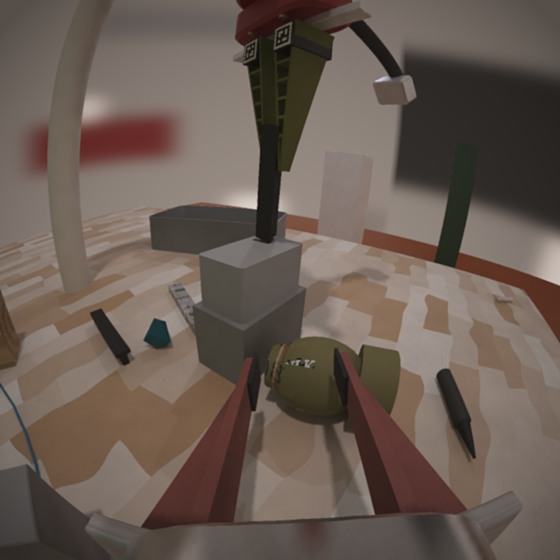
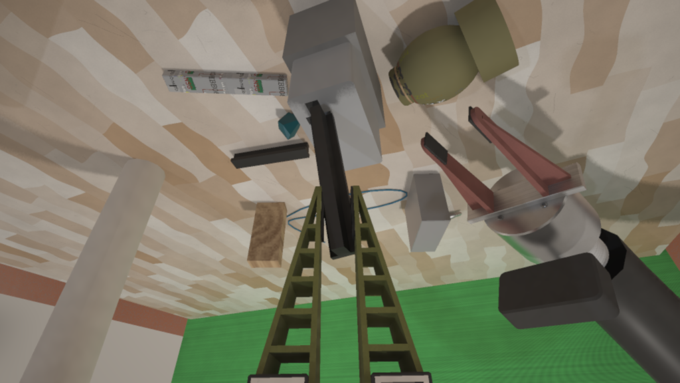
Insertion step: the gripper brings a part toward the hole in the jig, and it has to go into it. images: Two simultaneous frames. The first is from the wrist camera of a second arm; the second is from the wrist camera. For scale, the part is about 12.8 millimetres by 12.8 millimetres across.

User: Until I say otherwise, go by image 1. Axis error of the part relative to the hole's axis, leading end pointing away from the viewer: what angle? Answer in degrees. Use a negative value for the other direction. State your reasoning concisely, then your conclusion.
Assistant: If it were straight, the part would be seen about 75° from end-on
It's seen about 64° from end-on
Its rear end leans 75 - 64 = 11° toward the viewer, so its leading end points away from the viewer
Answer: 11
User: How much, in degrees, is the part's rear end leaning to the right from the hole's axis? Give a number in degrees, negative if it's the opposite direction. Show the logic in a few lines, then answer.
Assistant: Leading end at (268, 236)
50 mm back along its center line: (272, 168)
If it were straight, that would be at (272, 166)
The difference has a component of 0.9 px to the right
At about 1.52 px/mm, that's 0.9 / 1.52 = 0.6 mm
Its rear end leans asin(0.6 / 50) = 1° that way, so its leading end points to the left
Answer: 1
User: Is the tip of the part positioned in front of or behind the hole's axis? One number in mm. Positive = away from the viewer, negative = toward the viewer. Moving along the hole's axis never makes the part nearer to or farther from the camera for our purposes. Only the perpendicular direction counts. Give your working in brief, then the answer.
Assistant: Image 1: leading end at (268, 236), hole at (265, 239)
Image 2: leading end at (319, 113), hole at (316, 111)
Let g be the gap along the axis, d the offset away from image 1's camera, and s the offset to the right in image 1
s ≈ 1.6 mm
In image 1 it looks 2.2 mm out along the axis: 0.96 g + 0.28 d = 2.2
In image 2 it looks 1.5 mm across the axis (right is positive): -0.88 d + 0.48 s = 1.5
Solving: g = 2.5 mm, d = -0.8 mm
Answer: -0.8
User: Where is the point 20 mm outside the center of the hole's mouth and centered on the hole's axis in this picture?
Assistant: (267, 212)
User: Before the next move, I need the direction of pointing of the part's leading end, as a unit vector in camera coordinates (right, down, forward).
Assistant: [-0.08, 0.81, 0.58]
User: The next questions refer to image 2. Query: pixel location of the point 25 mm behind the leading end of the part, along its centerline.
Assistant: (325, 150)
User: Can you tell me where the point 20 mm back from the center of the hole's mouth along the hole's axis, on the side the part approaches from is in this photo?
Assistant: (314, 138)
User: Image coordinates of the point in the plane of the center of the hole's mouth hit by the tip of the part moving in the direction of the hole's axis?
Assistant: (319, 110)
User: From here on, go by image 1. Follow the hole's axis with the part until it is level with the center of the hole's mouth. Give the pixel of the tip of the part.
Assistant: (267, 240)
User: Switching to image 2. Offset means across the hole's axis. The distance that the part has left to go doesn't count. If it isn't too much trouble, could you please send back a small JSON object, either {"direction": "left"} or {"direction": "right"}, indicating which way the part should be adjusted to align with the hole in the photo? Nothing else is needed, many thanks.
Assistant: {"direction": "left"}
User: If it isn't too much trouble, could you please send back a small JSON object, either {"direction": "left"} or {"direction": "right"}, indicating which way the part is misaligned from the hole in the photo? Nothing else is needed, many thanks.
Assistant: {"direction": "right"}
